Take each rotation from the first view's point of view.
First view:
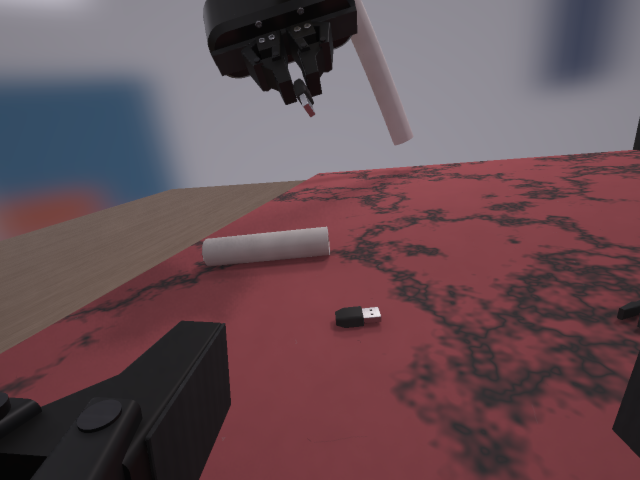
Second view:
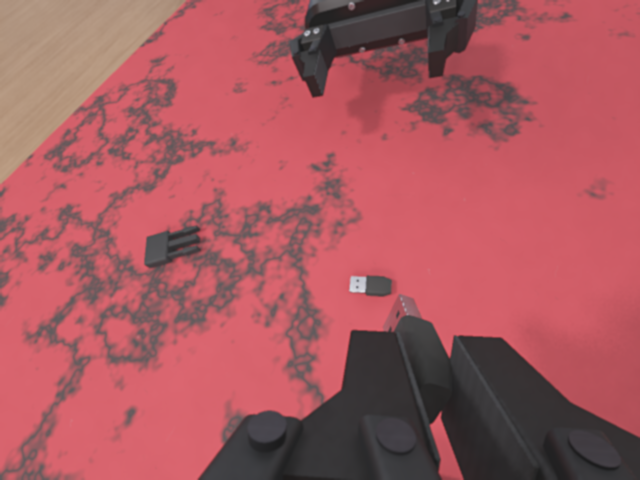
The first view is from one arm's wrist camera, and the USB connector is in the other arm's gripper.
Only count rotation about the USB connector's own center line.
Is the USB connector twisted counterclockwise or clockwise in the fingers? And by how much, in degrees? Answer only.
counterclockwise, 17 degrees

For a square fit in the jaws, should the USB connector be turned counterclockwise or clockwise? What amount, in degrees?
clockwise, 17 degrees
